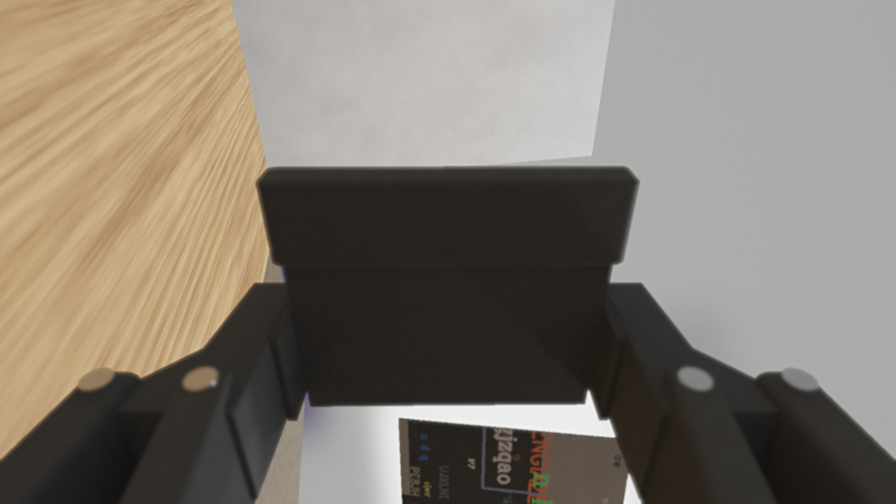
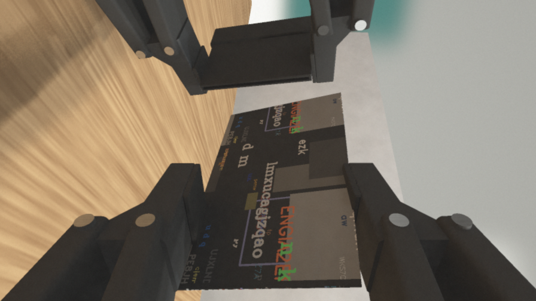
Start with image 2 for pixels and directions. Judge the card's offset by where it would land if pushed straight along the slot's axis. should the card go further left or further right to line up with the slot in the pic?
further left
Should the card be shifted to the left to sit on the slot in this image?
Yes
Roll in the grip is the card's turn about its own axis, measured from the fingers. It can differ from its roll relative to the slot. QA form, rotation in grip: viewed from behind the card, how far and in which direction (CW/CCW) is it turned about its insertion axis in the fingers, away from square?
18° CCW
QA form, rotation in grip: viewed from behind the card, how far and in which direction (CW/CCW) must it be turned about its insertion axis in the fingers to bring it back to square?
18° CW
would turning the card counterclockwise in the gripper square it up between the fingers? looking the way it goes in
no
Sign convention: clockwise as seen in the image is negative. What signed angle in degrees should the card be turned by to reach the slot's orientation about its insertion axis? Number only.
-8
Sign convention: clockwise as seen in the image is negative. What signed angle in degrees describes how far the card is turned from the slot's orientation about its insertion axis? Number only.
8
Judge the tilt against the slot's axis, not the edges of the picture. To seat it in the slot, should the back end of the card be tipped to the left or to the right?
right
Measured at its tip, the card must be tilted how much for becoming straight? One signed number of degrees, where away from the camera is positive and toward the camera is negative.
-9°
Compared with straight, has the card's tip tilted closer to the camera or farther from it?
Farther from the camera.
